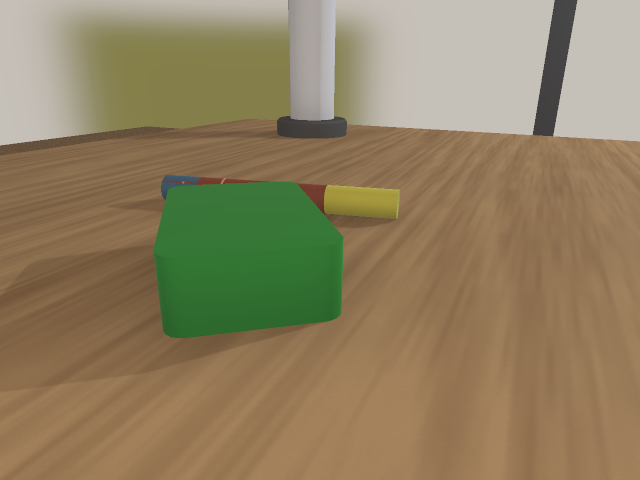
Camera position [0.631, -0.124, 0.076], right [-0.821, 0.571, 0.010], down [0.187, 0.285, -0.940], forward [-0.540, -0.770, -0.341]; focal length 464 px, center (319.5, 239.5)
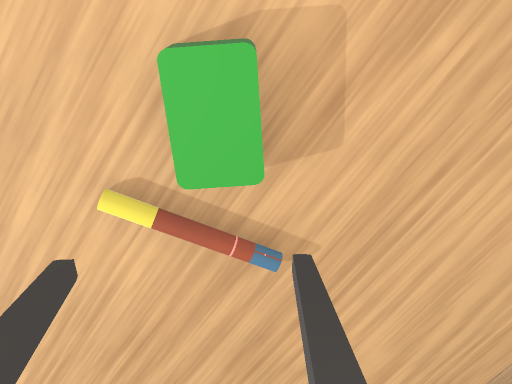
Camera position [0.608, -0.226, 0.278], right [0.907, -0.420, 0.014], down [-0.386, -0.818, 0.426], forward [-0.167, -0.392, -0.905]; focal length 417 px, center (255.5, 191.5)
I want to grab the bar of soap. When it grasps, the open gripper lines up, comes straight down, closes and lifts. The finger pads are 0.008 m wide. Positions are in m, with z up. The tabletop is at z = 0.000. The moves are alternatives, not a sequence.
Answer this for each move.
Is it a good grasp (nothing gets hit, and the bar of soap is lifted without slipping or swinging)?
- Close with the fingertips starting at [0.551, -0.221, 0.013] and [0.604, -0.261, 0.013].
No.
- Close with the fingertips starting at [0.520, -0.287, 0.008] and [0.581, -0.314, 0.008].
Yes.
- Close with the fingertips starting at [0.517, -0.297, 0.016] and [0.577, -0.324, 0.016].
Yes.
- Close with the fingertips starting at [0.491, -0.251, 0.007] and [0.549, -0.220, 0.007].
No.
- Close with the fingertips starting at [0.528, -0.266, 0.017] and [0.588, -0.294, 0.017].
Yes.
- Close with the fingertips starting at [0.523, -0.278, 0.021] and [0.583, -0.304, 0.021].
Yes.
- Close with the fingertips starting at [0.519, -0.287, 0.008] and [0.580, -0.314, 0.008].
Yes.
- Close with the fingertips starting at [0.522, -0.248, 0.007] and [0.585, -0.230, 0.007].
No.
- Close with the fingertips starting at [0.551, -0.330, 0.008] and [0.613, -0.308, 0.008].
No.
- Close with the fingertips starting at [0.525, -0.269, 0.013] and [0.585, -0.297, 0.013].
Yes.
